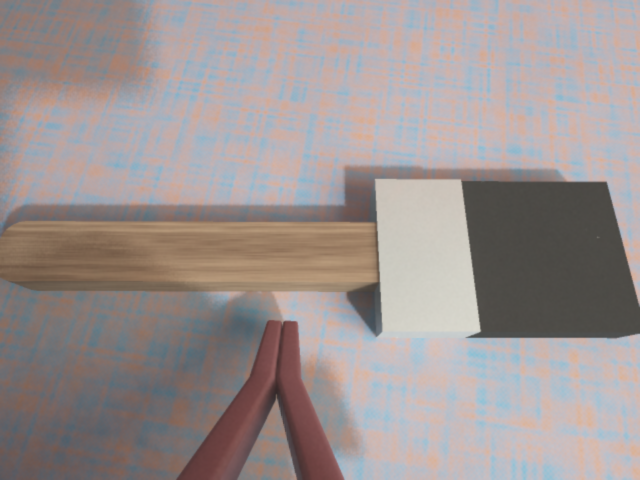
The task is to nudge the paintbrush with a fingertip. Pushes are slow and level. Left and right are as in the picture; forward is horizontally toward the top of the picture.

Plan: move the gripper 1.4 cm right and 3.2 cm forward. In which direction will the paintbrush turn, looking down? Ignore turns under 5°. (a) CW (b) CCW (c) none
a
